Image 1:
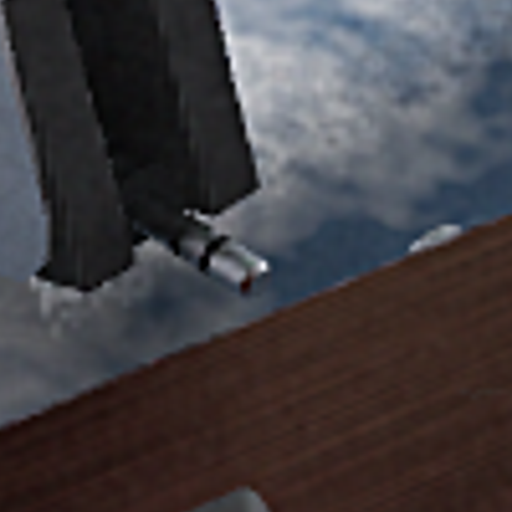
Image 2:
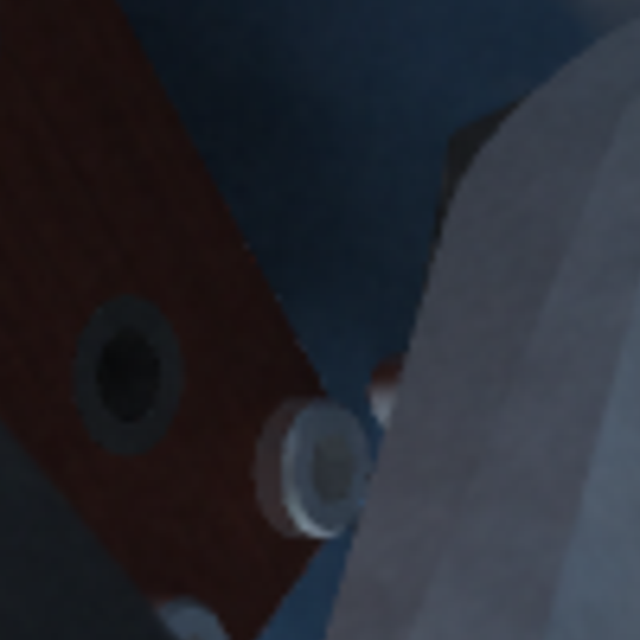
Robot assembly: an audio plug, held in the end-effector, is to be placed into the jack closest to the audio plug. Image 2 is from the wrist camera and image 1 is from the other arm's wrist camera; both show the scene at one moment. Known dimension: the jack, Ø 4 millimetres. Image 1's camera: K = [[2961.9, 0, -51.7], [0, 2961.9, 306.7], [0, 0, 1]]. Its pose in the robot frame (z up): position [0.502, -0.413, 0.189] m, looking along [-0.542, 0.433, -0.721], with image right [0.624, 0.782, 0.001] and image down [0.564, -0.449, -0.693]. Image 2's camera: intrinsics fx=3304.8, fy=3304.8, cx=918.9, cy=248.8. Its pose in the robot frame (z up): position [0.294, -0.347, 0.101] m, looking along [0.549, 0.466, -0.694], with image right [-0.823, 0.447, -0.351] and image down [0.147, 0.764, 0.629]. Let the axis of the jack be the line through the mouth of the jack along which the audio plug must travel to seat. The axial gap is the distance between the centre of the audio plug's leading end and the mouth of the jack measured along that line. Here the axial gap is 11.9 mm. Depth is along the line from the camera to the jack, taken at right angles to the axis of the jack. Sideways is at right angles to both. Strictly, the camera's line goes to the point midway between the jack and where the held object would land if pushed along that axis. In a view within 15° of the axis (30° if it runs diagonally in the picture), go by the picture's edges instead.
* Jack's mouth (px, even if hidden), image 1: (321, 380)
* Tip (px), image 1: (260, 284)
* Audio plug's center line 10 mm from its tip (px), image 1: (174, 228)
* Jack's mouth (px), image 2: (128, 375)
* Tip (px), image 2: (388, 399)
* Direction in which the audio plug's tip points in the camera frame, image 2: [-0.84, 0.24, 0.48]
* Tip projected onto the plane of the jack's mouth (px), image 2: (164, 399)
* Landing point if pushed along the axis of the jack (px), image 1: (343, 379)
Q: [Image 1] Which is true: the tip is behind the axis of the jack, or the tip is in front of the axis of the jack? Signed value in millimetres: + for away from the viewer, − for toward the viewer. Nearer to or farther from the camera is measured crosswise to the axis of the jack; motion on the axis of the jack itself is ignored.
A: +2.1
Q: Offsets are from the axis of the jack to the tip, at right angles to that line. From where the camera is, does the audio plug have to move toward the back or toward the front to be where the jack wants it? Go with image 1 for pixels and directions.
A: front
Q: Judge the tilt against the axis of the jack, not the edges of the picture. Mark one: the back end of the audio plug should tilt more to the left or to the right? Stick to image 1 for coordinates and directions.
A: right
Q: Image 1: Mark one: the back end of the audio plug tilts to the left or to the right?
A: left
